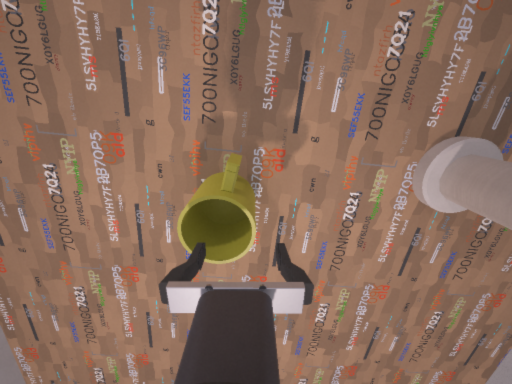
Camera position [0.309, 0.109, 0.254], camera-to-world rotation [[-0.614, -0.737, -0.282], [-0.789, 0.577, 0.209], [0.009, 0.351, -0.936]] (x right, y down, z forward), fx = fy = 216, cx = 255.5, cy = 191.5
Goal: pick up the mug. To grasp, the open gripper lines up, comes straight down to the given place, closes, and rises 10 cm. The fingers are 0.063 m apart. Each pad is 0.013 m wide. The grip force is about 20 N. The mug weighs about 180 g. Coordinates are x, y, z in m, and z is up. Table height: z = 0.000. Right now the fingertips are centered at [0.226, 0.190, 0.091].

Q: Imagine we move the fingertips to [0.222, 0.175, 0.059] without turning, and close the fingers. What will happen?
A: It's held firmly, and lifts cleanly.

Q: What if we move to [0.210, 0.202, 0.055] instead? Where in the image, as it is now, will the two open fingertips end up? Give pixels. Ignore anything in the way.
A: [213, 244] and [272, 244]

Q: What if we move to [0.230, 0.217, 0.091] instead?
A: [180, 260] and [249, 261]

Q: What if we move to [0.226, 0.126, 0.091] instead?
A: [262, 208] and [337, 209]

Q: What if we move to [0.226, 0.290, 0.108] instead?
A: [120, 317] and [189, 317]

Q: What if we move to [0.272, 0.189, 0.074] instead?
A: [174, 203] and [244, 204]

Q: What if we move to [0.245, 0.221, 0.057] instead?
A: [177, 232] and [237, 232]

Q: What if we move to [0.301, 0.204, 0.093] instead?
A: [128, 197] and [207, 198]
